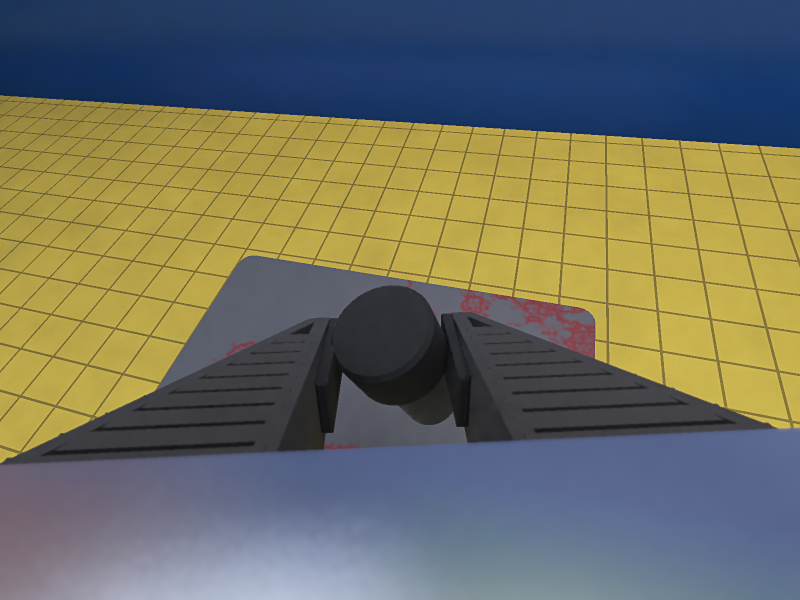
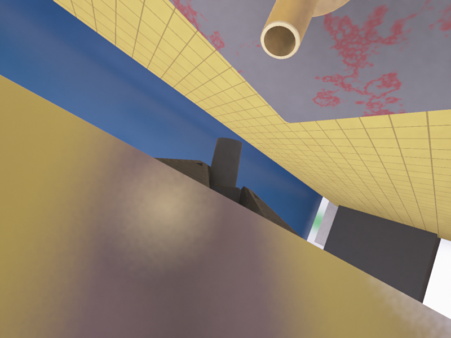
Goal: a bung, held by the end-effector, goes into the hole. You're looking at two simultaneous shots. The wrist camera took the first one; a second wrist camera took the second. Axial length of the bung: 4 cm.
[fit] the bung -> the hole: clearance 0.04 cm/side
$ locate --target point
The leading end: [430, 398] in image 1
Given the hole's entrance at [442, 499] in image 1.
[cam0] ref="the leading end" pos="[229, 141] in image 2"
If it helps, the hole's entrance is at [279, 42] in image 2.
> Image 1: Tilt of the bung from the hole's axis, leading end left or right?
right
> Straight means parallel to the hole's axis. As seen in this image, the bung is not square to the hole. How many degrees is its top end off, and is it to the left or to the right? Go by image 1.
13 degrees, to the left
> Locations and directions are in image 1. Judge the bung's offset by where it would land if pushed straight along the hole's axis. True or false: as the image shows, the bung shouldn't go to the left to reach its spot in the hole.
True
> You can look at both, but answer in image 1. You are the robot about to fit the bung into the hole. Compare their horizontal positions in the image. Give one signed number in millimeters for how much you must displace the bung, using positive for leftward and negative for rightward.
-1.9 mm
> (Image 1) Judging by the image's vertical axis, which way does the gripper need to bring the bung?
Down
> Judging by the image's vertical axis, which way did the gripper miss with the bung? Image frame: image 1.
Up
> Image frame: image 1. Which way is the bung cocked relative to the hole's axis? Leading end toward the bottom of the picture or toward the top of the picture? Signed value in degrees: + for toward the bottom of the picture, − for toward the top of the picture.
-2
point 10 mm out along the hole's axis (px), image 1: [442, 492]
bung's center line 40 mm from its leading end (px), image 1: [379, 329]
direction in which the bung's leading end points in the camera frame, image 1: [0.32, 0.54, 0.78]
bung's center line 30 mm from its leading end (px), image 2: [220, 192]
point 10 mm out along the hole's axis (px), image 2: [272, 58]
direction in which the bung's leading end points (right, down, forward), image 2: [0.19, -0.98, 0.06]
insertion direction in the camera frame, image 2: [0.40, -0.91, 0.10]
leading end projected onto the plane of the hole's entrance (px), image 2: [265, 61]
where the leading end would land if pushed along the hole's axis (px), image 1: [435, 456]
